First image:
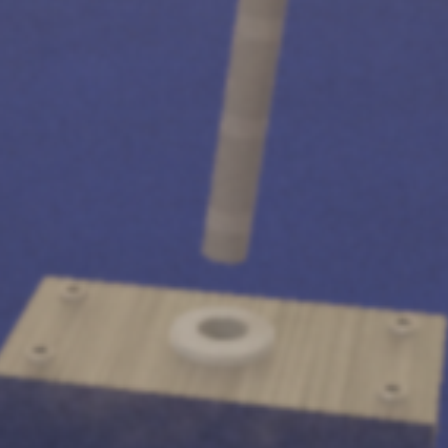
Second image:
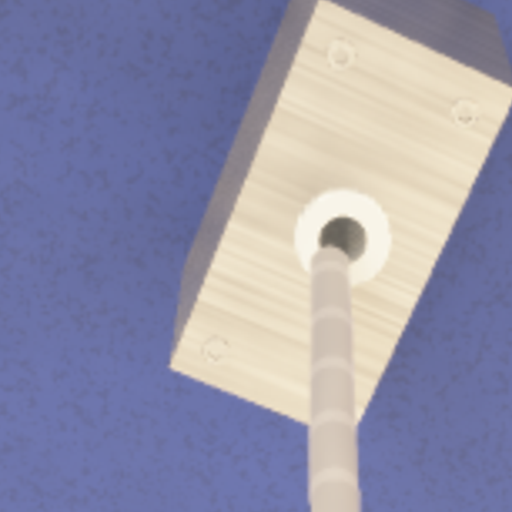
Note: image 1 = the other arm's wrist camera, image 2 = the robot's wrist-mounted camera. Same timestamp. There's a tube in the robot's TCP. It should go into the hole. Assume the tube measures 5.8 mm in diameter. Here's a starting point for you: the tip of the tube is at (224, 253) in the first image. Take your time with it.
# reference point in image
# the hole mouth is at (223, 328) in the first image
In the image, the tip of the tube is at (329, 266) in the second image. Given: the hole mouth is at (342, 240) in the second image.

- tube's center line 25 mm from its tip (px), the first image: (252, 71)
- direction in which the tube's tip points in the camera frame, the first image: [-0.08, 0.91, 0.40]
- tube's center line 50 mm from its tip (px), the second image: (333, 460)
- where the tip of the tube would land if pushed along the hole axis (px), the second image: (328, 236)
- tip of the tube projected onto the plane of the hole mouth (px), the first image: (221, 335)

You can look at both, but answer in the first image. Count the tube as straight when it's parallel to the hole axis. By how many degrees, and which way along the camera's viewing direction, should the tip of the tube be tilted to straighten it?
2° away from the camera

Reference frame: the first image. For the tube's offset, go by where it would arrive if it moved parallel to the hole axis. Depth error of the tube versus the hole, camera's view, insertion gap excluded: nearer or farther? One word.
nearer

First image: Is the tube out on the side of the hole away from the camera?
No

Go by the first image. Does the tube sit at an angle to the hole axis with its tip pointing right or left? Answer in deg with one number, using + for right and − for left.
-6
